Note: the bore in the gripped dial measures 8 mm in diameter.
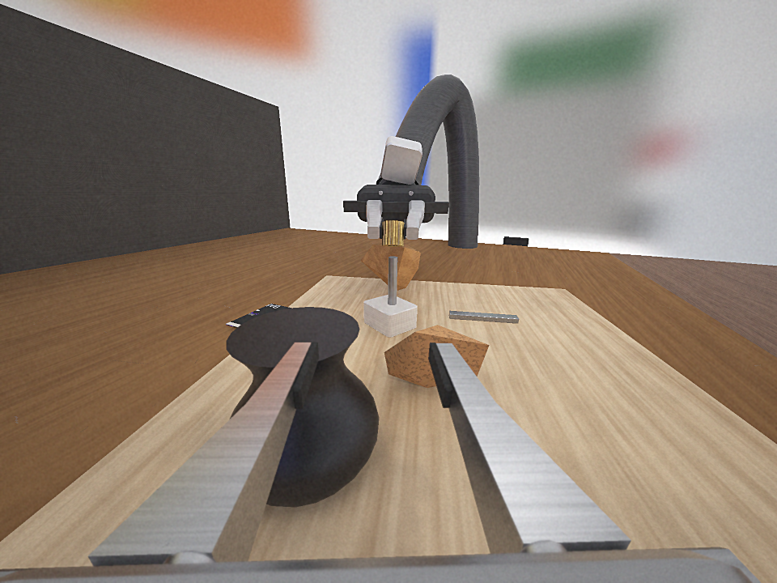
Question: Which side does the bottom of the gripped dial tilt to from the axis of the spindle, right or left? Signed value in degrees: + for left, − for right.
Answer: 0.0
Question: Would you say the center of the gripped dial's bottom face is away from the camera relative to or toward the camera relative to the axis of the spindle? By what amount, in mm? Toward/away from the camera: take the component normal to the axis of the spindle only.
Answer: Hard to tell from this view: probably between 17.0 mm toward and 1.0 mm toward. A closer look or another angle would help.
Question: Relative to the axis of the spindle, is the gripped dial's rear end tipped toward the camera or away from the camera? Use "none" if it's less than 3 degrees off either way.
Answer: Away
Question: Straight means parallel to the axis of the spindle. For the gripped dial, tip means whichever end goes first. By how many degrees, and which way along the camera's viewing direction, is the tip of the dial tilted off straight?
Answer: 16.6° toward the camera
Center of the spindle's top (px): (393, 257)
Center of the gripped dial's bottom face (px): (392, 245)
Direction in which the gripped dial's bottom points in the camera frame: [-0.02, 1.00, 0.05]
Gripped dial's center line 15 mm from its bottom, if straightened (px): (393, 226)
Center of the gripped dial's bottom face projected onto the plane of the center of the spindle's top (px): (392, 258)
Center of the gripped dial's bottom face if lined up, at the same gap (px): (393, 244)
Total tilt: 16.6 degrees
